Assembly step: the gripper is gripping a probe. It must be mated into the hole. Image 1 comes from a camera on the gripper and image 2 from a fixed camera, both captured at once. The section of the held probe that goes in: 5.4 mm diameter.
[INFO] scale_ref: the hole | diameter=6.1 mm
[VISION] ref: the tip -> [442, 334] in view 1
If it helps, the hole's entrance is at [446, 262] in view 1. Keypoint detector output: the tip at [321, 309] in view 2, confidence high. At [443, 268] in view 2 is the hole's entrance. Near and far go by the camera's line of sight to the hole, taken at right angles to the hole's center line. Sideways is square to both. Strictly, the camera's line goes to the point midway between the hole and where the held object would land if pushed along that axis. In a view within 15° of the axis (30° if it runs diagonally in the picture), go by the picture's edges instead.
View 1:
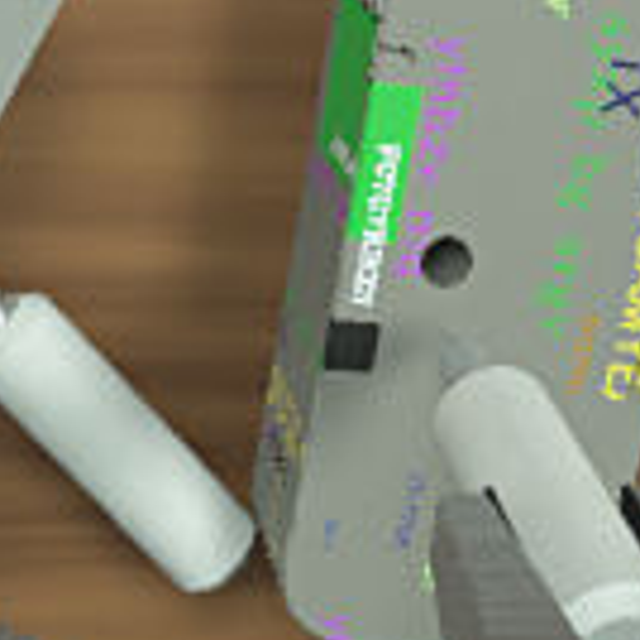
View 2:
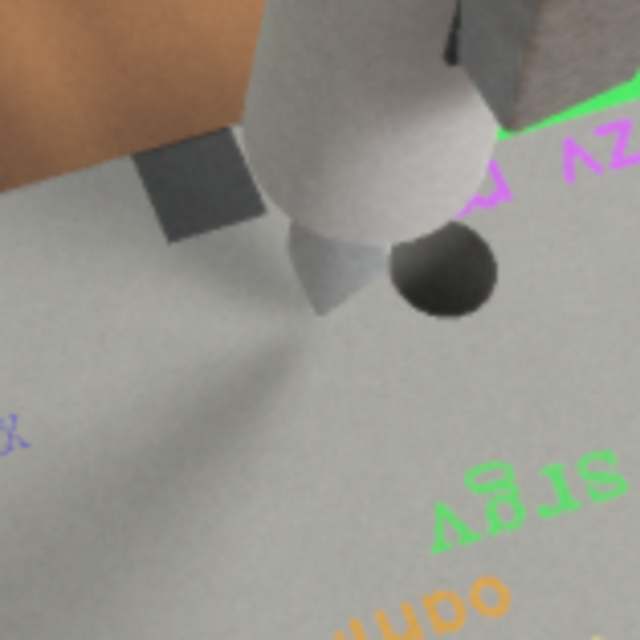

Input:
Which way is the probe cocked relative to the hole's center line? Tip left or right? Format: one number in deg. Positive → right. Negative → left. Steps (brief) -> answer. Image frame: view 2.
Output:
Tip at [321, 309]
30 mm back along its center line: [384, 59]
If it were straight, that would be at [412, 55]
The difference has a component of 24.2 px left
At about 20.19 px/mm, that's 24.2 / 20.19 = 1.2 mm
Its tail end leans asin(1.2 / 30) = 2° that way, so its tip points right
Answer: 2
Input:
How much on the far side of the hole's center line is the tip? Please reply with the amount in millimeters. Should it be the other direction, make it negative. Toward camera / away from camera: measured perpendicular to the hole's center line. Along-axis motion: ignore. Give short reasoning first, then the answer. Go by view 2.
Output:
View 2: tip at [321, 309], hole at [443, 268]
View 1: tip at [442, 334], hole at [446, 262]
Let g be the gap along the axis, d the offset away from view 2's camera, and s the offset to the right in view 2
s ≈ -5.4 mm
In view 2 it looks -4.6 mm out along the axis: 0.46 g + 0.89 d + 0.02 s = -4.6
In view 1 it looks 6.1 mm out along the axis: 0.42 g - 0.9 d - 0.03 s = 6.1
Solving: g = 1.6 mm, d = -5.9 mm
Answer: -5.9
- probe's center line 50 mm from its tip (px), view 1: [570, 569]
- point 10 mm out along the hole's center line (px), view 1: [470, 294]
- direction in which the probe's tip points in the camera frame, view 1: [0.04, -0.46, 0.88]
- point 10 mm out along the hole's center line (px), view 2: [474, 188]
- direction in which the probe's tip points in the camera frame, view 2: [0.02, 0.48, 0.88]
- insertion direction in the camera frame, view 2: [-0.03, 0.49, 0.87]
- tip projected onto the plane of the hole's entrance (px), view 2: [317, 320]
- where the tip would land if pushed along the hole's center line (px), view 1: [439, 329]
